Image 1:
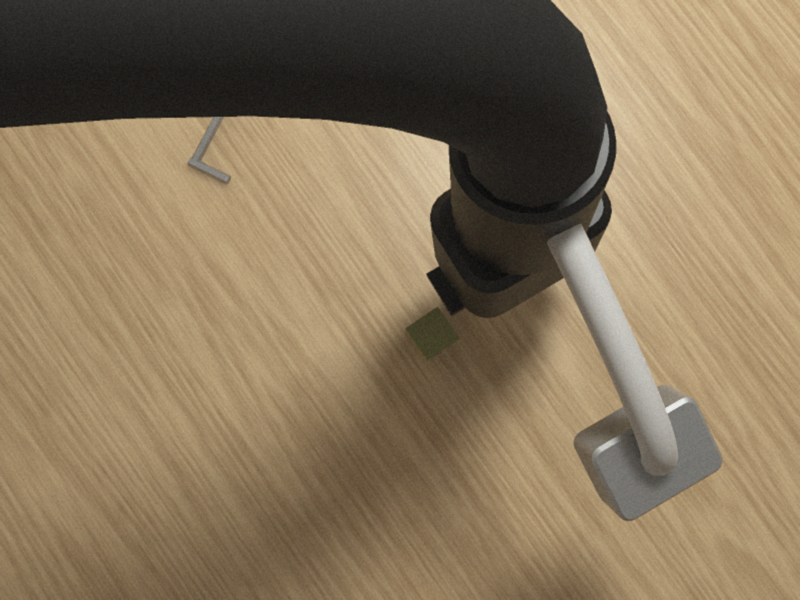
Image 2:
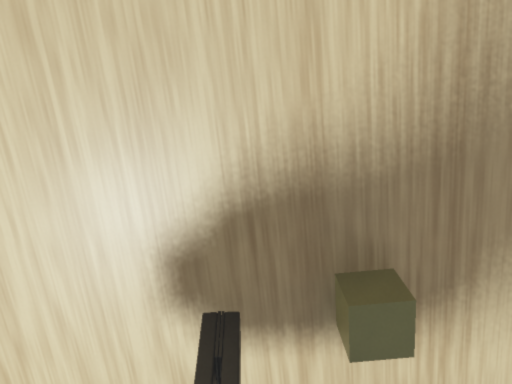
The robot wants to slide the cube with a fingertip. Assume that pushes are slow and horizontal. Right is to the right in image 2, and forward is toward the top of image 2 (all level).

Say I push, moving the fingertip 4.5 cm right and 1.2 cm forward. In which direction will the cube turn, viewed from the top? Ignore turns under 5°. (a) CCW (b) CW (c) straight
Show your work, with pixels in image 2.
The push goes from (222, 325) to (355, 293).
In image 2, it goes mostly right.
The center of mass is at (372, 313).
The push's line passes above the center of mass.
Pushing right, above the center of mass, turns it clockwise.
Answer: b
